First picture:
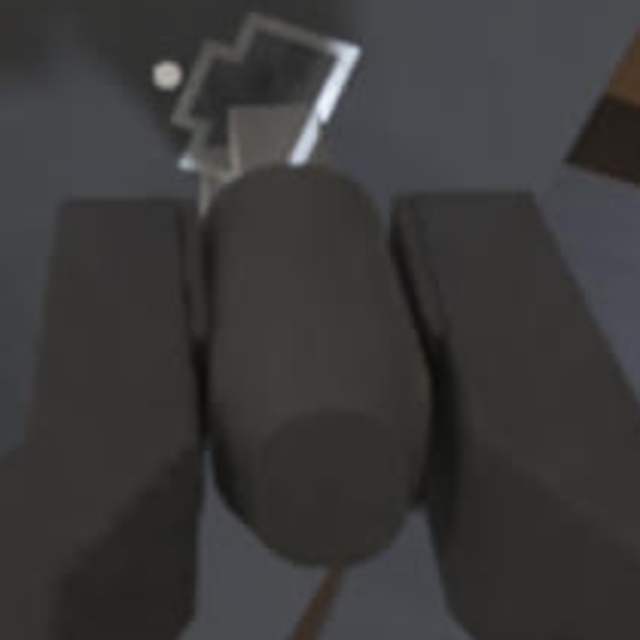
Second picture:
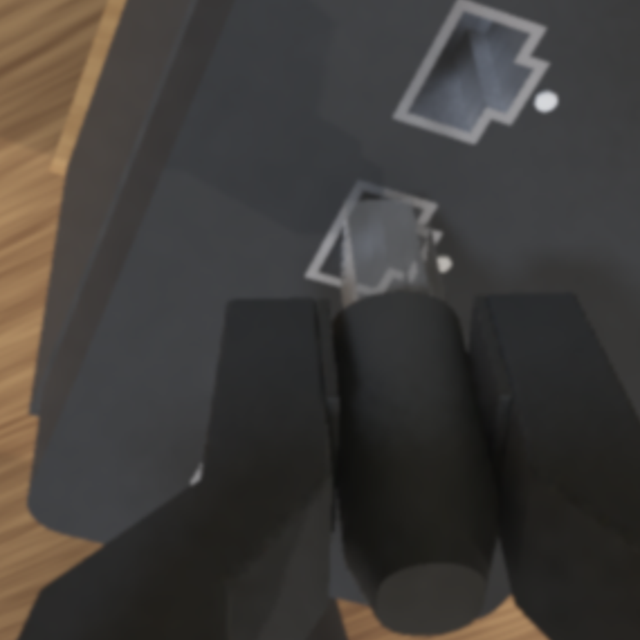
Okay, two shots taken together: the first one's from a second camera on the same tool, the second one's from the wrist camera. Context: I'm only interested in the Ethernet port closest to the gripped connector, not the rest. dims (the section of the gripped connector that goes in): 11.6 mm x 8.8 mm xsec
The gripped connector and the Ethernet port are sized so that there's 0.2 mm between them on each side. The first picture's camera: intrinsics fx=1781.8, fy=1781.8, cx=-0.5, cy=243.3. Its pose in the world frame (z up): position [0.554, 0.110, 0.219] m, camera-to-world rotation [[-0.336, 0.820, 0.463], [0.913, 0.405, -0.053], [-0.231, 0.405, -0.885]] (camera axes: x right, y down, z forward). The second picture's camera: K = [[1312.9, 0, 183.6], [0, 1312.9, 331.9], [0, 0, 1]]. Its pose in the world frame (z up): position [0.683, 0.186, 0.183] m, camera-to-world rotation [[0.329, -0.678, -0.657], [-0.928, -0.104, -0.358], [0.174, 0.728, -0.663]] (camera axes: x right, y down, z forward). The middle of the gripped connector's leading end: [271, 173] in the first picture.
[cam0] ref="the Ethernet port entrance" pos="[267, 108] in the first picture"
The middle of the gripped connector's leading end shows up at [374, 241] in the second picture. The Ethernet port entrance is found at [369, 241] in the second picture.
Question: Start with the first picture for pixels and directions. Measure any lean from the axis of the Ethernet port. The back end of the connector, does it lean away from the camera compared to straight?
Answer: No

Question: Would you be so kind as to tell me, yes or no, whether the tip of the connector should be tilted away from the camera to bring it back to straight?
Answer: No

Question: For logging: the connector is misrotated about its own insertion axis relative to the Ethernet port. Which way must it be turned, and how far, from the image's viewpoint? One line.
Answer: clockwise 22 degrees

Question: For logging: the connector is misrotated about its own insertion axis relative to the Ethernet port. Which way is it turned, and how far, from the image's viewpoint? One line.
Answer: counterclockwise 22 degrees

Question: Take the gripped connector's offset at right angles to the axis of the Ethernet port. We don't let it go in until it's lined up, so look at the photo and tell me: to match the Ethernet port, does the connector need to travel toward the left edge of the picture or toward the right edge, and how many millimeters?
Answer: Toward the right edge, 1 mm

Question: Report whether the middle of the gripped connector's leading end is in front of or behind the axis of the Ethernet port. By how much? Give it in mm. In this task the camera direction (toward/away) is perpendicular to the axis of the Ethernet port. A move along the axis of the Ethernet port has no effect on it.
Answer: 3 mm behind

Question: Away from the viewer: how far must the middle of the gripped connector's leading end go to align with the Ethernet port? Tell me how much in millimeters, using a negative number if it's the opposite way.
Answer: -3

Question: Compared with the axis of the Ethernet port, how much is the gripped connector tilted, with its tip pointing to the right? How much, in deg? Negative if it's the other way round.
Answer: 1

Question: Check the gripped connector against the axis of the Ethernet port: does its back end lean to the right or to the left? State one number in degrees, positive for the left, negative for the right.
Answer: 1
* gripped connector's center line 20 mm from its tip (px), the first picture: [294, 295]
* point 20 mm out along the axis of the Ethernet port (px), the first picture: [296, 228]
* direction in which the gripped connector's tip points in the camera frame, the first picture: [0.06, -0.45, 0.89]
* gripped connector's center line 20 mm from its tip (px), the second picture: [396, 385]
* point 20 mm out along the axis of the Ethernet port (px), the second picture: [385, 373]
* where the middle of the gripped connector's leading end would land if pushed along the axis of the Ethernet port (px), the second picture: [371, 214]
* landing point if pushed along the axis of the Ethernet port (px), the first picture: [266, 149]
